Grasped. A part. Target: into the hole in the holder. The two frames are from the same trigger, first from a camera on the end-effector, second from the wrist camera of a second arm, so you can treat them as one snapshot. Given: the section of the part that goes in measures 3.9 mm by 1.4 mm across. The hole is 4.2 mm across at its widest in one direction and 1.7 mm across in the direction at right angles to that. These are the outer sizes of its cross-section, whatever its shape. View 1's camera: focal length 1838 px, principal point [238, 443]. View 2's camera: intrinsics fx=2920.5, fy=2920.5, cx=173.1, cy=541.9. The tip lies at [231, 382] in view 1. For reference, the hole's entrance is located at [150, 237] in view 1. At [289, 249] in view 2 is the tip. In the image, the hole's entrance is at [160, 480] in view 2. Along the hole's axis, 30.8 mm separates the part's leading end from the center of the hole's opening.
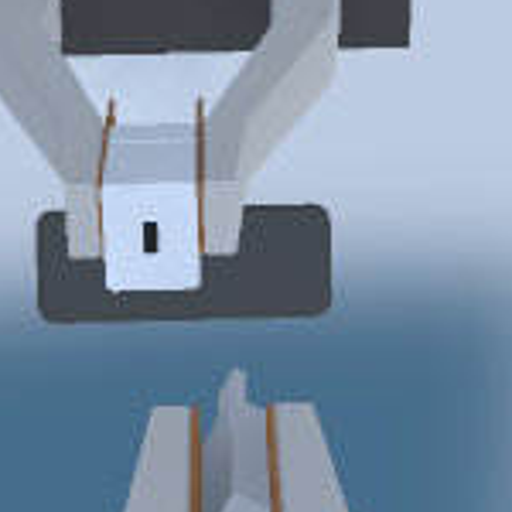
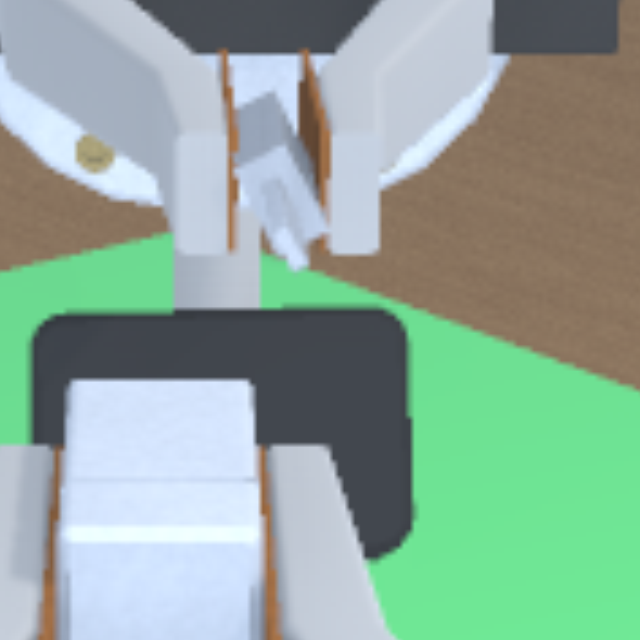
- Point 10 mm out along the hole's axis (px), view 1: [148, 268]
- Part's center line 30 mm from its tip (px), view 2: [273, 157]
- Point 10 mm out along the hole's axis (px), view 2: [160, 423]
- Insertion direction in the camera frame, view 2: [0.00, 0.42, -0.91]
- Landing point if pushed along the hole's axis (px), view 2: [308, 403]
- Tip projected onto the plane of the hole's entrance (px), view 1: [228, 275]
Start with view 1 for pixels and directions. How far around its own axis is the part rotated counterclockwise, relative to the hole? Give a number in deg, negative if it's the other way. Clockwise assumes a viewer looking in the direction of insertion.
-28
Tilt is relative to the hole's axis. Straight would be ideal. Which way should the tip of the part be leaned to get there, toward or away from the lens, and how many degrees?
Toward the lens, 4°
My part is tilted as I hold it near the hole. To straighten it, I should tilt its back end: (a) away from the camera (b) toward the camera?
a
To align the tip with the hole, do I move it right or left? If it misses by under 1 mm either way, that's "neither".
Left
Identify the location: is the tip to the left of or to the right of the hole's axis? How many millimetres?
Right, 10 mm
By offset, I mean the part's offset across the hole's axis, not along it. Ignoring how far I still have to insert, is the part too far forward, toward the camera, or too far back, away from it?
It's too far back.
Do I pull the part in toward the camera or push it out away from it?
Pull it in toward the camera, 5 mm.
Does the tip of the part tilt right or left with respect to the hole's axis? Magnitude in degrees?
0 degrees
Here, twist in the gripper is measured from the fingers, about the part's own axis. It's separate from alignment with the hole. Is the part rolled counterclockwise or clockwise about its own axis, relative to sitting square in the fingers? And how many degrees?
Clockwise, 28 degrees
